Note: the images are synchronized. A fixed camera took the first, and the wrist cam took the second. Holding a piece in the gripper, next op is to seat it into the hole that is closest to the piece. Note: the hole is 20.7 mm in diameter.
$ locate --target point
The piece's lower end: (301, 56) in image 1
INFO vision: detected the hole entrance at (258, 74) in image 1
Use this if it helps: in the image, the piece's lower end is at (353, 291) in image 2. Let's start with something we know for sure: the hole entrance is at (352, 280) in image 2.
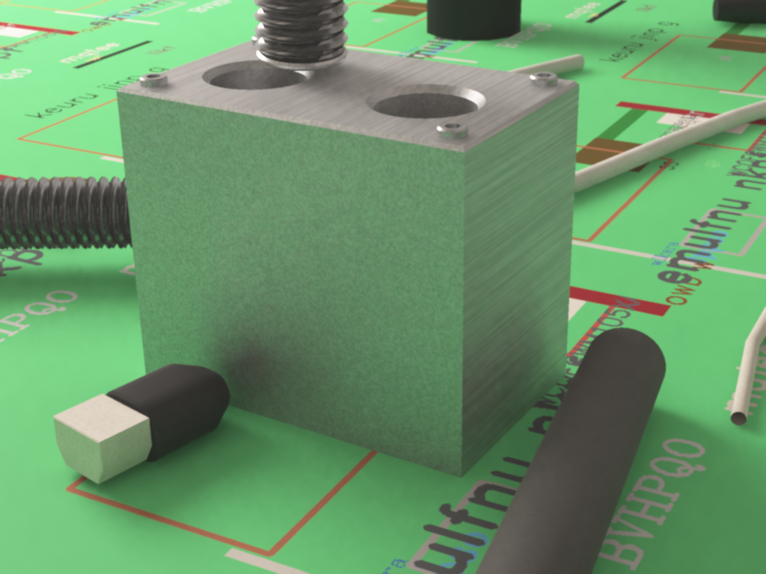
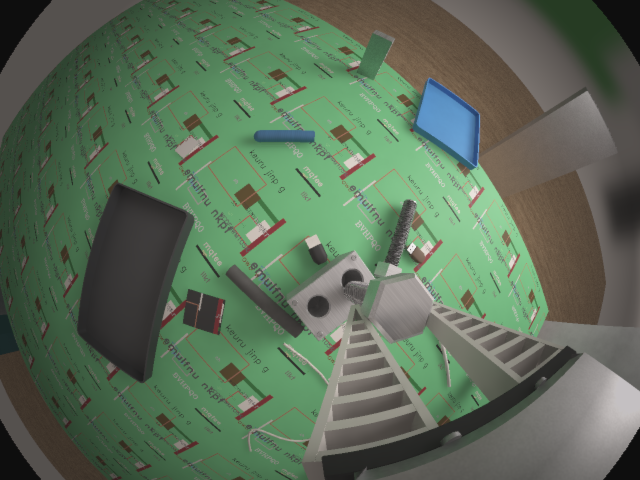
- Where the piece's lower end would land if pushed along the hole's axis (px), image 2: (352, 290)
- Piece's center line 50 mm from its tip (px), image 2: (368, 296)
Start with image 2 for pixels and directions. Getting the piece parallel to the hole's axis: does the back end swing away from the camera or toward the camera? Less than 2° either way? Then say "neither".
Away
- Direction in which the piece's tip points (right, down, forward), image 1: [-0.02, 0.88, 0.48]
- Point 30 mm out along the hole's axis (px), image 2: (362, 281)
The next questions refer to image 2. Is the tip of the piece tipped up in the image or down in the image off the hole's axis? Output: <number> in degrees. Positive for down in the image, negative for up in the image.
-1
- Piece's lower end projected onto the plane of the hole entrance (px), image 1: (302, 68)
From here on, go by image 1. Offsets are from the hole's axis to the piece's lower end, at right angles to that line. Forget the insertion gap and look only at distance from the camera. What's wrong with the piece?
Too far from the camera.
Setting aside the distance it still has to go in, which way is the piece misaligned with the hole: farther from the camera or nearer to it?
Farther
